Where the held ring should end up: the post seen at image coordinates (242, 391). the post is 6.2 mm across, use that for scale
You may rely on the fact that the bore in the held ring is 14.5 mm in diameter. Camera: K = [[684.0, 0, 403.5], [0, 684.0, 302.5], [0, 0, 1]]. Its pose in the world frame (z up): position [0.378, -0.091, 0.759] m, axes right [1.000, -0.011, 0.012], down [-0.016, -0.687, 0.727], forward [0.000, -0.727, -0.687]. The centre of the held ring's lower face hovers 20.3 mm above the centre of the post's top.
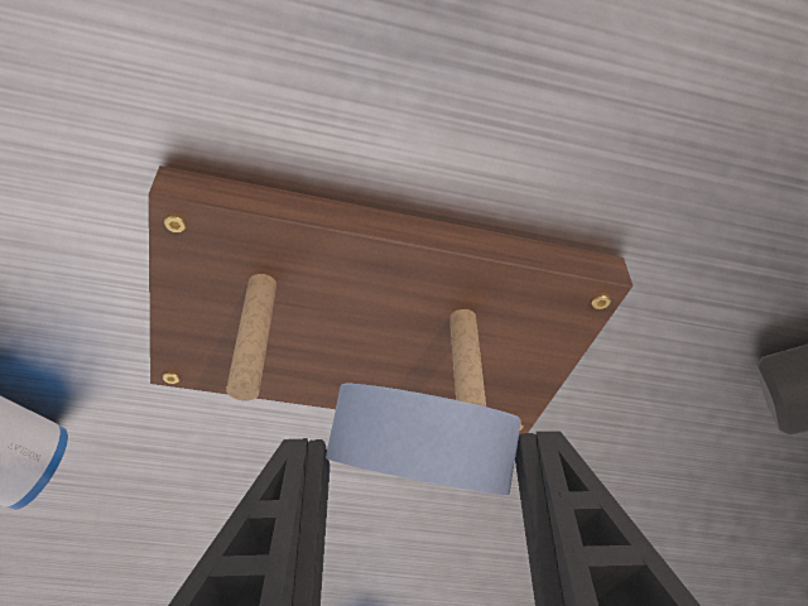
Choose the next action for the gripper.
Tilt the held ring's rear end 7° right and 33° to the near side, pivoting on its leading end. Shift the held ring 31 mm left and 29 mm to the far side. Then guide it straight on.
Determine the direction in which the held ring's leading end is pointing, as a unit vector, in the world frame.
[0.20, 0.52, -0.83]
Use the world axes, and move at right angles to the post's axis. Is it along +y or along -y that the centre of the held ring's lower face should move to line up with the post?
-y
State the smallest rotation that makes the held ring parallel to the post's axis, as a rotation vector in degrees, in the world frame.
[-31, 12, 0]
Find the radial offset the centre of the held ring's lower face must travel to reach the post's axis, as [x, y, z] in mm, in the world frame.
[-35.0, -24.5, 0.0]
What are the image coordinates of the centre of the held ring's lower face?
(430, 401)
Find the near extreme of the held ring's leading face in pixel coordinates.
(437, 396)
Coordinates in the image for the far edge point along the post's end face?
(243, 400)
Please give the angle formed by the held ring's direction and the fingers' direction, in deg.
34°
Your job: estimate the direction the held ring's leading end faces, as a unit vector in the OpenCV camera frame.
[0.19, -0.96, 0.20]
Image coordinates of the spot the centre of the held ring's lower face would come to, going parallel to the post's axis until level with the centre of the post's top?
(425, 301)
